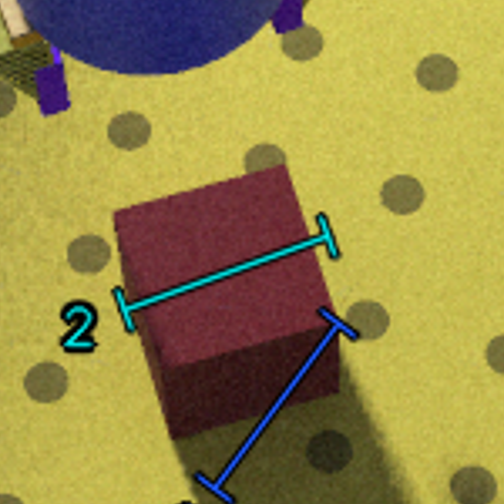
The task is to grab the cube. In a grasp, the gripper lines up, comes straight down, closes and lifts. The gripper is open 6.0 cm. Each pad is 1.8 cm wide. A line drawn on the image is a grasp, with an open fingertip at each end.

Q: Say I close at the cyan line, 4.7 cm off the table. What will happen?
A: It's held firmly, and lifts cleanly.
